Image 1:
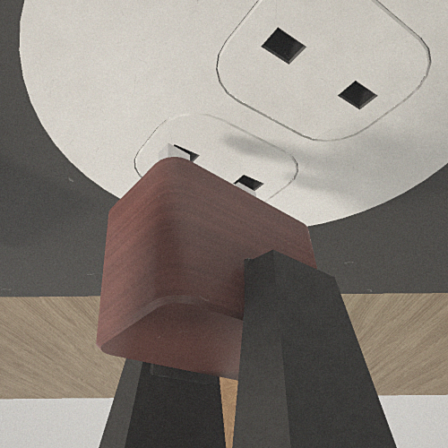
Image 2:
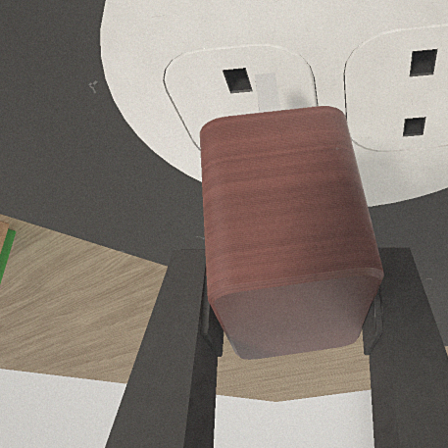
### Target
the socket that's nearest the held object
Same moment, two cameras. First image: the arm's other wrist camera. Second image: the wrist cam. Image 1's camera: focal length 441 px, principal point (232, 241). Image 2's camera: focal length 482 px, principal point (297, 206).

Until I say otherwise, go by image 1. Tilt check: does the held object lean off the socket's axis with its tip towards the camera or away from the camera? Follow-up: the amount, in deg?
6.4 degrees away
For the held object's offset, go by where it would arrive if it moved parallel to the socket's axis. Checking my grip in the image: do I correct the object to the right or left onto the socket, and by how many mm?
Right, 1.9 mm
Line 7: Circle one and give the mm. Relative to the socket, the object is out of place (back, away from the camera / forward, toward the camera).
Forward, toward the camera, 8.7 mm
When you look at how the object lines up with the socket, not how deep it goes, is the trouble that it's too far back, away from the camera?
No
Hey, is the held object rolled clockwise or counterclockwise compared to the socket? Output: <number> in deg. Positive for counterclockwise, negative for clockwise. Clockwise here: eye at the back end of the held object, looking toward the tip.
-6.8
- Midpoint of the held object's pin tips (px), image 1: (209, 172)
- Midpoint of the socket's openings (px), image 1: (217, 170)
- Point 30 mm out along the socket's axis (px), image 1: (215, 268)
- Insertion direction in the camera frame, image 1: [-0.01, -0.88, 0.48]
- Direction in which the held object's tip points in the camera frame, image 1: [-0.08, -0.82, 0.57]
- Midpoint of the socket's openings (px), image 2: (248, 112)
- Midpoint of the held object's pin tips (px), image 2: (268, 118)
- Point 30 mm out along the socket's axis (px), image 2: (242, 223)
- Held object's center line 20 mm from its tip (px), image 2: (279, 195)
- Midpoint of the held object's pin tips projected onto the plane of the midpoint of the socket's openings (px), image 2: (269, 93)
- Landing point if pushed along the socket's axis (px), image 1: (210, 149)
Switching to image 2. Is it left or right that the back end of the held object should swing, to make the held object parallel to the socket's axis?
Left
